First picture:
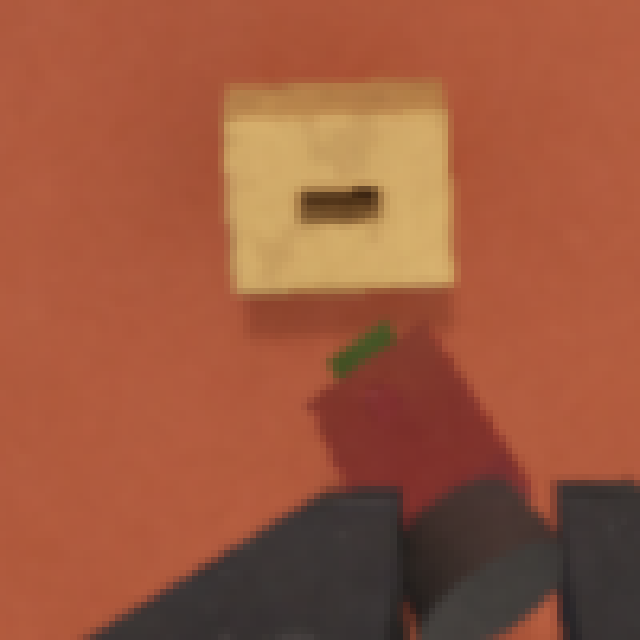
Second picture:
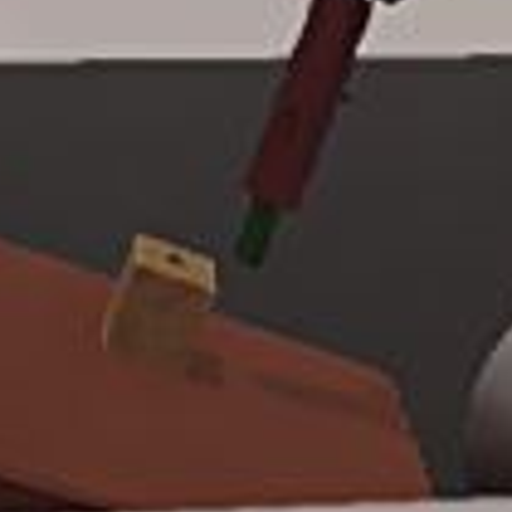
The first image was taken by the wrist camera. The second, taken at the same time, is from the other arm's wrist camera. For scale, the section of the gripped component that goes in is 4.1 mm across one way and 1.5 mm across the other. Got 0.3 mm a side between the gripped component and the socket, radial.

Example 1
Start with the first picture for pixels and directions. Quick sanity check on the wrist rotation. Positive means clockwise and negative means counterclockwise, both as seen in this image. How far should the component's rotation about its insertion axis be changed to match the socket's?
31°
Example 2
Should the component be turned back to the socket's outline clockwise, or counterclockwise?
clockwise
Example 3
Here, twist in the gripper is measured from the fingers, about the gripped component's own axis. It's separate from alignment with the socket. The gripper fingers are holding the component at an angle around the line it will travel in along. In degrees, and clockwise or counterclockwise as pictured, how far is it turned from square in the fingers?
31 degrees, counterclockwise
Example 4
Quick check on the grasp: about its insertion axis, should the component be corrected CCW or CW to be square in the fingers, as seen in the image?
CW
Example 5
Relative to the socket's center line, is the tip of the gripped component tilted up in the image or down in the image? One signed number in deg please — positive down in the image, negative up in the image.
0
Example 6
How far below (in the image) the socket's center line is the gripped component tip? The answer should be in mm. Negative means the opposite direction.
+7.8
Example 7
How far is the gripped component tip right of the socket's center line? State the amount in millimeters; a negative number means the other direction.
+1.1
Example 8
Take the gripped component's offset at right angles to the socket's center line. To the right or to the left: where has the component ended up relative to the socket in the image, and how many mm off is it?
To the right, 1.1 mm
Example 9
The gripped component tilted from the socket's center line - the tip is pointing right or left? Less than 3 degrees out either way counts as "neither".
left
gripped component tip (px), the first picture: [362, 350]
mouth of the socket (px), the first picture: [339, 205]
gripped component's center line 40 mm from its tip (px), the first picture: [471, 552]
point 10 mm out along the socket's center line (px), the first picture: [340, 243]
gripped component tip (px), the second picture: [245, 263]
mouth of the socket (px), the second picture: [177, 260]
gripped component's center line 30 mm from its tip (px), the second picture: [334, 26]
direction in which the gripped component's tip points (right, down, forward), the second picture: [-0.36, 0.93, 0.08]
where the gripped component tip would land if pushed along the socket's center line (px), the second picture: [238, 280]
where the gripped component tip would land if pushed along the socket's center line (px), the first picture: [361, 340]
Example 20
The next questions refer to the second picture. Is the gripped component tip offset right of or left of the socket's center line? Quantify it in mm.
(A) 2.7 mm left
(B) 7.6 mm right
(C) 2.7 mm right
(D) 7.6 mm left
B
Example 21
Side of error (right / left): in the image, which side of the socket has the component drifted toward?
Right
